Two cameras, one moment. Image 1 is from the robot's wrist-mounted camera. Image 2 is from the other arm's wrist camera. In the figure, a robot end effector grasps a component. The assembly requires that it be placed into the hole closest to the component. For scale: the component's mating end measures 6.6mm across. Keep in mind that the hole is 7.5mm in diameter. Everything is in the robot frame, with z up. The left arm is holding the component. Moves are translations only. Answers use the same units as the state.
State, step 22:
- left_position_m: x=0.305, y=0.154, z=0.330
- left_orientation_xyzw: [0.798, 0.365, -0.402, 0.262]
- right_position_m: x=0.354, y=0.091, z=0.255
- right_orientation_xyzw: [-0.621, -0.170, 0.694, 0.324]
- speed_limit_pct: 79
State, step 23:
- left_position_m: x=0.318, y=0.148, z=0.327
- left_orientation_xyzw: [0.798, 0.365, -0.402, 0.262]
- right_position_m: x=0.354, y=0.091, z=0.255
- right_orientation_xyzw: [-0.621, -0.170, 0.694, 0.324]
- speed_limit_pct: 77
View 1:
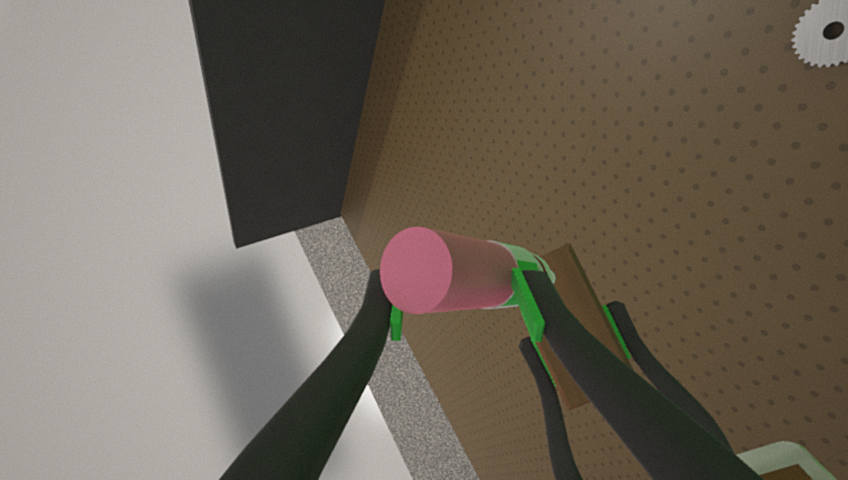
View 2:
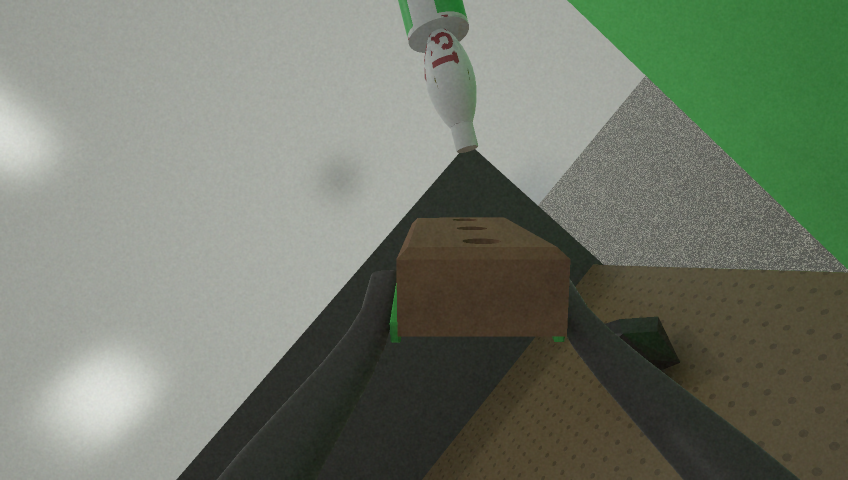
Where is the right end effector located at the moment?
x=0.354, y=0.091, z=0.255
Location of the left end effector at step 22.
x=0.305, y=0.154, z=0.330
